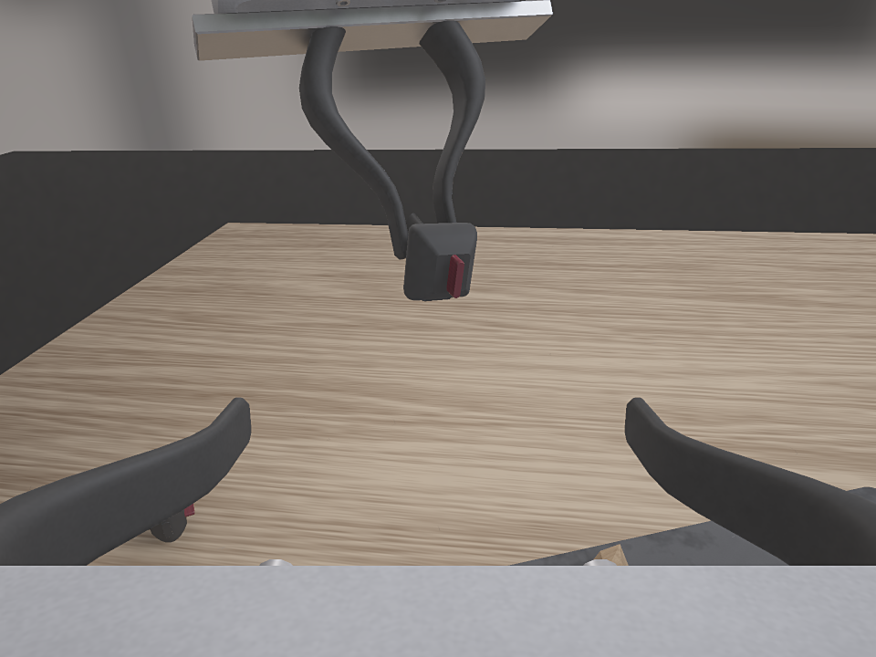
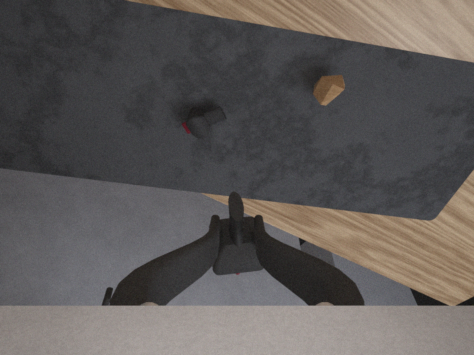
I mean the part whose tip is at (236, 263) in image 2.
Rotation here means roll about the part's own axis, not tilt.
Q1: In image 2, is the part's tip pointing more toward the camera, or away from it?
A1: Away
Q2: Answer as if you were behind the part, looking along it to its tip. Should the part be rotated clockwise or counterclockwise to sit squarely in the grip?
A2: Clockwise
